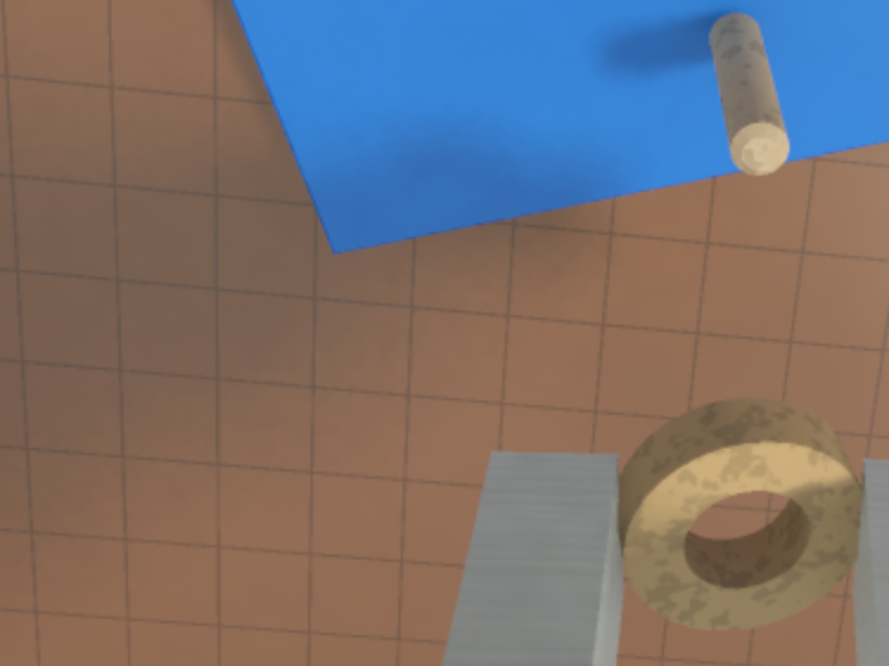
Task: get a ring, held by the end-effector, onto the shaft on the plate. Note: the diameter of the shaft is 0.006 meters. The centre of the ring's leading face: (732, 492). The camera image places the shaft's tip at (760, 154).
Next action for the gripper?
Tilt the ring's rear end 7° left, pivoting on its leading end. Shift the ring 8 mm right and 15 mm toward the camera. Then guide it straight on.
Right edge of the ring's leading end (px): (847, 463)
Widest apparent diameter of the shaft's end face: 38 px
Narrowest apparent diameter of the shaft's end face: 33 px
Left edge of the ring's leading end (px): (615, 521)
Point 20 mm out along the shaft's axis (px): (783, 258)
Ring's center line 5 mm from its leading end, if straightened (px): (737, 530)
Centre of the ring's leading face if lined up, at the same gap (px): (802, 342)
